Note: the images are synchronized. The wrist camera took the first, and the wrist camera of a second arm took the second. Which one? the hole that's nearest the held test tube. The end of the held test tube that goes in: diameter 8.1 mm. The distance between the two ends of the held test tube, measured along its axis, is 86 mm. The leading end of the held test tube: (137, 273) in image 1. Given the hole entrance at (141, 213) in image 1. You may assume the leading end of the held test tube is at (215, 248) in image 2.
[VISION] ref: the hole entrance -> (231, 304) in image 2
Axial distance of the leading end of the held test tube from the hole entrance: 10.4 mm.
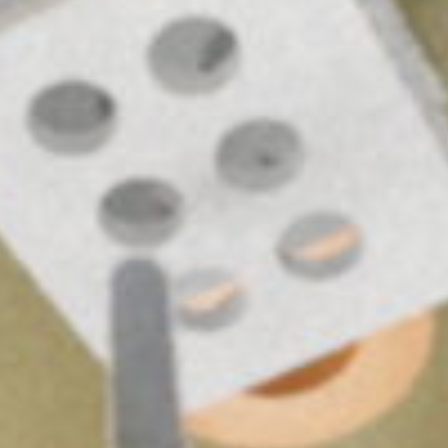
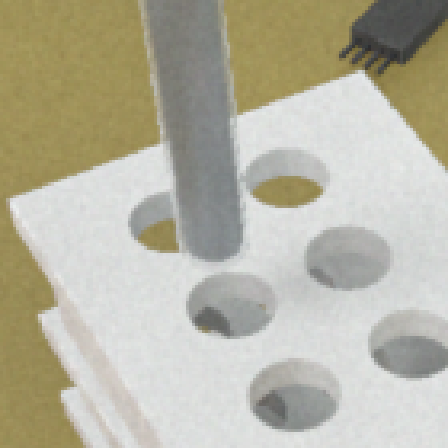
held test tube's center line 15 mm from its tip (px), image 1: (143, 363)
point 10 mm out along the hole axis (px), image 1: (146, 266)
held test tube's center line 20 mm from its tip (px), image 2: (196, 110)
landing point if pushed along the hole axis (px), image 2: (223, 309)
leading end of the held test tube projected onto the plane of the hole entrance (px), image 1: (133, 218)
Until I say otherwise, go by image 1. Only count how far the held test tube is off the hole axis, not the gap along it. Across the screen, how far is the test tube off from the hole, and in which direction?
1.0 mm to the left
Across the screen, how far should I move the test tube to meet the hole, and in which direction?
1.0 mm to the right
